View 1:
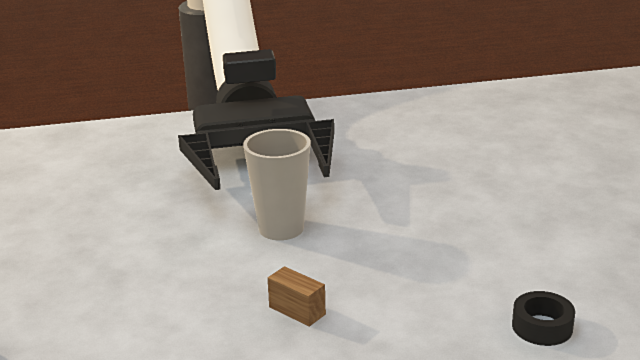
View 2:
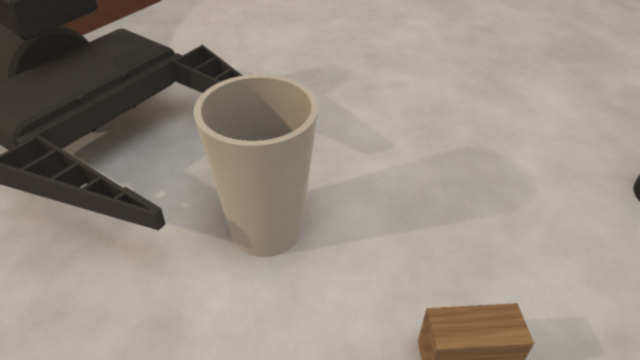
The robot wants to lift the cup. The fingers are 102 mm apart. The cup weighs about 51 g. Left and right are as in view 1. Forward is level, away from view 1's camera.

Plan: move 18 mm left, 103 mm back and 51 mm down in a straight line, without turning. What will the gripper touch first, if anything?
The table
